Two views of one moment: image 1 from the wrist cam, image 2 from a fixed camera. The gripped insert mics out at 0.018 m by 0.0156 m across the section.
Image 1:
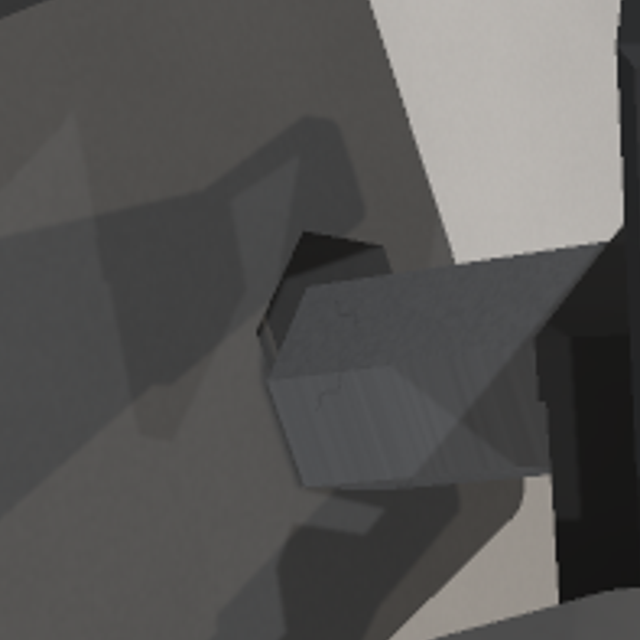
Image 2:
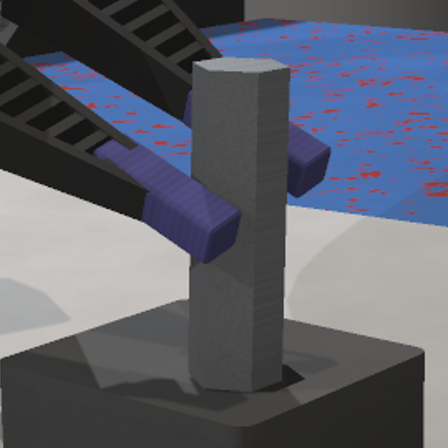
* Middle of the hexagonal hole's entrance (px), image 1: (341, 342)
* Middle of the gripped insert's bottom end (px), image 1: (343, 389)
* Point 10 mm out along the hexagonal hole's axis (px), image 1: (438, 332)
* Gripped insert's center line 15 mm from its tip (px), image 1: (494, 371)
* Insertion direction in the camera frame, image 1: [-0.86, 0.16, 0.48]
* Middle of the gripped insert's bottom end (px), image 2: (234, 376)
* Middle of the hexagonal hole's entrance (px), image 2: (254, 377)
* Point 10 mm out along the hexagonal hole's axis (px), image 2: (253, 326)
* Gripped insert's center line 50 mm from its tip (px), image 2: (240, 116)
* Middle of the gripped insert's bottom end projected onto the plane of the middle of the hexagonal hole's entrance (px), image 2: (234, 379)
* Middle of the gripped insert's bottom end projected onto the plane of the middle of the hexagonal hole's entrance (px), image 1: (338, 390)

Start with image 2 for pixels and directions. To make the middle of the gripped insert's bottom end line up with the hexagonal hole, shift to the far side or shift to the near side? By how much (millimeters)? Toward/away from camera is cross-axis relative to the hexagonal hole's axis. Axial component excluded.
Far side, 1.1 mm

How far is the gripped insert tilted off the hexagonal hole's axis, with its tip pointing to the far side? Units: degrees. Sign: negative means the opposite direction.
1

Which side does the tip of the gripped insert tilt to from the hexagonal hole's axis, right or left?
Left

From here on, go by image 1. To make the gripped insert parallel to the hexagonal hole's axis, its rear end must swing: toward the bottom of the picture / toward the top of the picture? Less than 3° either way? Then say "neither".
neither
